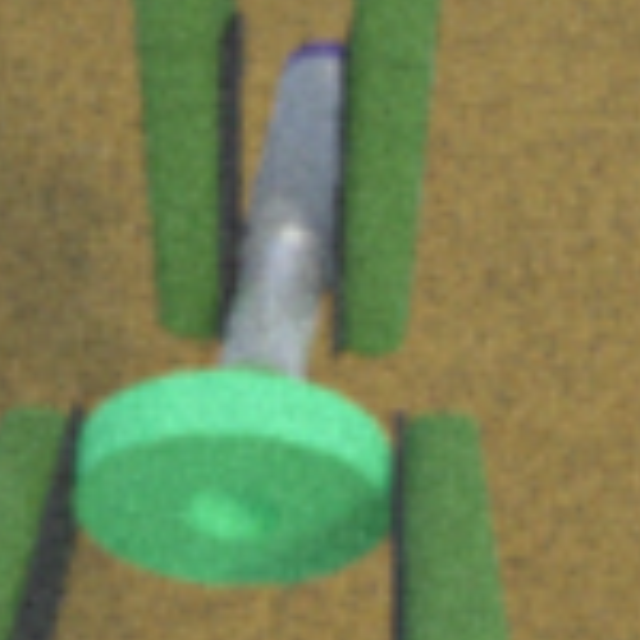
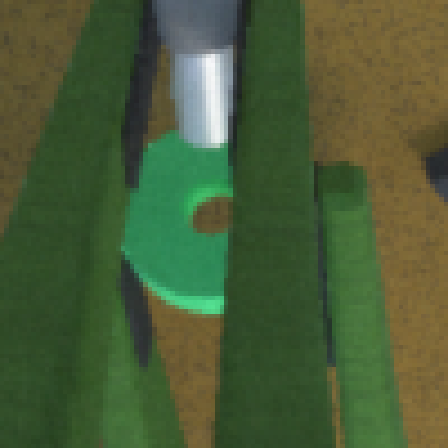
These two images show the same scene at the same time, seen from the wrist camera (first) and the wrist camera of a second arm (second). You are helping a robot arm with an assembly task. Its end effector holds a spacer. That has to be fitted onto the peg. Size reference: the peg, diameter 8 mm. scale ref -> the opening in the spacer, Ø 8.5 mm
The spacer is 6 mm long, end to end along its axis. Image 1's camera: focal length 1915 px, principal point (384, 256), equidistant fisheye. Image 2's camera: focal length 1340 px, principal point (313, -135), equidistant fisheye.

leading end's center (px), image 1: (236, 455)
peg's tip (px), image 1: (257, 390)
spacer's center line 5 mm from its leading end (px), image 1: (233, 506)
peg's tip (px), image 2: (207, 123)
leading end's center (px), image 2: (212, 205)
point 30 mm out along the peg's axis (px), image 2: (219, 255)
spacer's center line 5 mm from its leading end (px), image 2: (218, 220)
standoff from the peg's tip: 1.3 cm
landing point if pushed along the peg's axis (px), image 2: (206, 146)
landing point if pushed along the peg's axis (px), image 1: (258, 358)
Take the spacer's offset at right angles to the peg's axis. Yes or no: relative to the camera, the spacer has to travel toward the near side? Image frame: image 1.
No
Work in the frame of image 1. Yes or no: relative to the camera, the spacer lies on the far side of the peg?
No
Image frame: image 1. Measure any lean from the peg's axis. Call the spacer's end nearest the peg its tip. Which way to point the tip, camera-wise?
Away from the camera.
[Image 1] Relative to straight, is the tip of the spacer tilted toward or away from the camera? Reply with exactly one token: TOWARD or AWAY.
TOWARD
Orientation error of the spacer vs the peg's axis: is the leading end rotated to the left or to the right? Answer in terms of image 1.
left
